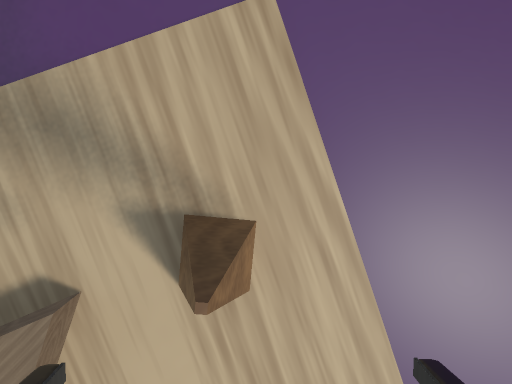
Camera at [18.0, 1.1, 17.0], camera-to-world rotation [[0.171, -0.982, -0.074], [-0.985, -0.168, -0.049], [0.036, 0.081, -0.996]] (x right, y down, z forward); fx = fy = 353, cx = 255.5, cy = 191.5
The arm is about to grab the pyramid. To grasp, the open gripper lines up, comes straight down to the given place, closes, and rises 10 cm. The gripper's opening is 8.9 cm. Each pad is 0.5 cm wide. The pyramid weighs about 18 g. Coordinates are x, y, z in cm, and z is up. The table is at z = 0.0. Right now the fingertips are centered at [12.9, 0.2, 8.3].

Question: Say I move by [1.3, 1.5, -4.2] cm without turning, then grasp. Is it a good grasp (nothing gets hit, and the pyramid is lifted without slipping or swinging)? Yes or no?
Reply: Yes
